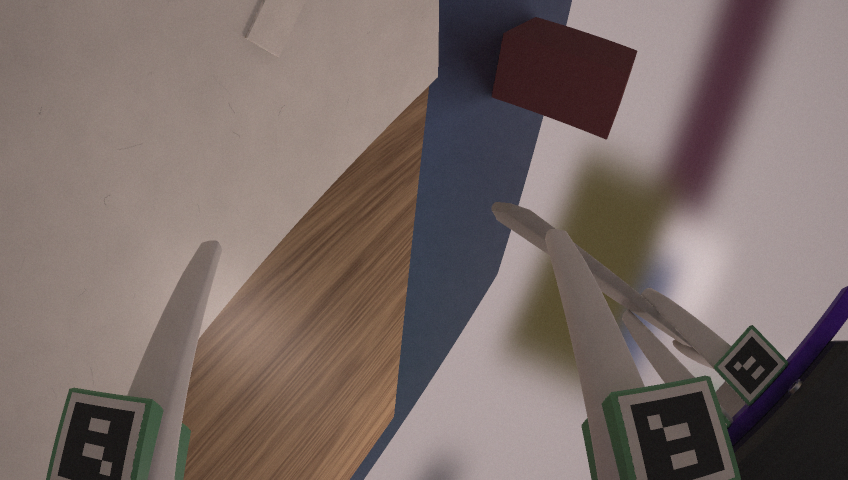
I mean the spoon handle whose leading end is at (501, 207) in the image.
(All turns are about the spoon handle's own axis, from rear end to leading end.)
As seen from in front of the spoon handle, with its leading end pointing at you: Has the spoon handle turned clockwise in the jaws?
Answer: No
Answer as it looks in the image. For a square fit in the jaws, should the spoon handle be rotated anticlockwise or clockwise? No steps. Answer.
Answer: Clockwise
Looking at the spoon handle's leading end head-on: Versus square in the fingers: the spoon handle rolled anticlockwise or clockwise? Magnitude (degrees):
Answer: Anticlockwise, 24.8°
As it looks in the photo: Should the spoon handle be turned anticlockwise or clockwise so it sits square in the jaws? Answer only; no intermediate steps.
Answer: Clockwise
